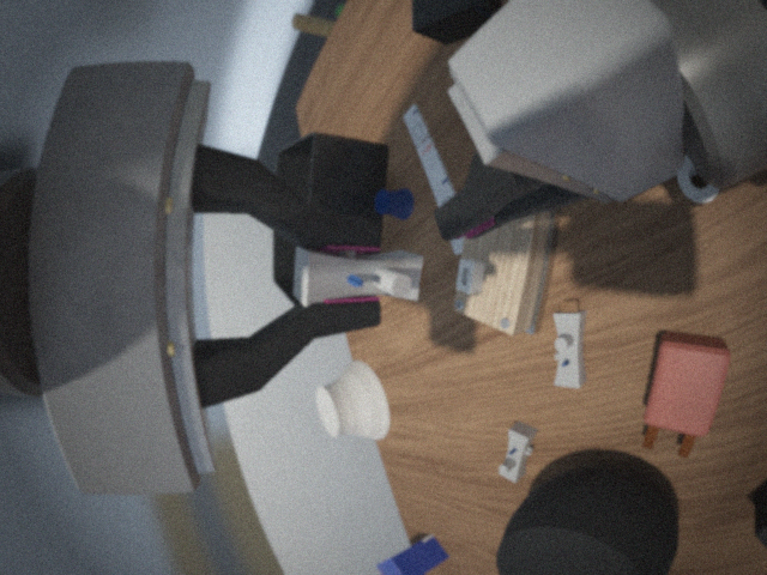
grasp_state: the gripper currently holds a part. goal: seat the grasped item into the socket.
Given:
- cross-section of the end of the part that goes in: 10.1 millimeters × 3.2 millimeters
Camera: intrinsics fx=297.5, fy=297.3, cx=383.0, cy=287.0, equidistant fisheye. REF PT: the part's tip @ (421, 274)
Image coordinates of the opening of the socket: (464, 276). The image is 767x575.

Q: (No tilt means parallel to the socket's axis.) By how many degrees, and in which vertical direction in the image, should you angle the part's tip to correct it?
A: 3° up
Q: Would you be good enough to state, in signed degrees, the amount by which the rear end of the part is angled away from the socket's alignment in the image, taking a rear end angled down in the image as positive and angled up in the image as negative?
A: -3°
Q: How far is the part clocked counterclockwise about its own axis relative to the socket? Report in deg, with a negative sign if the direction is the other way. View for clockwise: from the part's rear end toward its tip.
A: 1
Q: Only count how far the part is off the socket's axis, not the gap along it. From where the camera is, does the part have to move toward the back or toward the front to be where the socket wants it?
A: back
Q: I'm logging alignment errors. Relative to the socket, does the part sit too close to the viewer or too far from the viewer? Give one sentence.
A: It sits too close to the viewer.
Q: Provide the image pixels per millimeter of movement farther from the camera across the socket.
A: 1.4
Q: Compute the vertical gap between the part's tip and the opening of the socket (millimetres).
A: 52 mm
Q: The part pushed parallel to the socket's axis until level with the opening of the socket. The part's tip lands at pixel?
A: (498, 268)
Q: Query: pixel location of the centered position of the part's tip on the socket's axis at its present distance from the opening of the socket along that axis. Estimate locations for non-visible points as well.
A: (387, 283)
